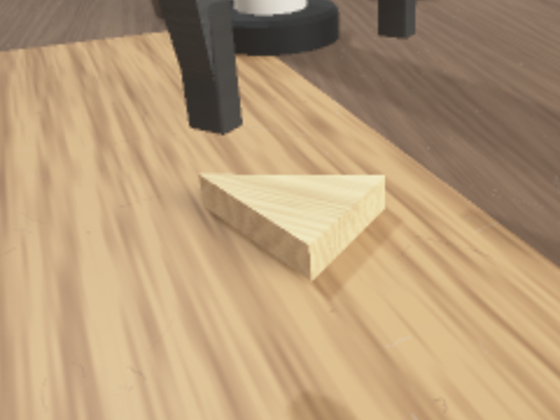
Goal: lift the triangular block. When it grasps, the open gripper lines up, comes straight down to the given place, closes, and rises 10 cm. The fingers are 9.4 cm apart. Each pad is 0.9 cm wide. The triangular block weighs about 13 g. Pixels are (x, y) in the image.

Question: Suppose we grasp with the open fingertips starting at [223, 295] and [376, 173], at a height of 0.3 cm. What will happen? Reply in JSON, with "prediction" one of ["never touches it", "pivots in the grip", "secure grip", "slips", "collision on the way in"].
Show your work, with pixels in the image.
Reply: Way in: clear.
The fingers overlap it by 0.9 cm from their tips.
Width at the pads: 4.4 cm
Once gripped, the pads press on it about 25° from head-on.
Weight: about 13 g
Center of mass: [297, 212], 0.6 cm horizontally from the middle of where it's gripped
The pads can hold that.
Answer: {"prediction": "secure grip"}
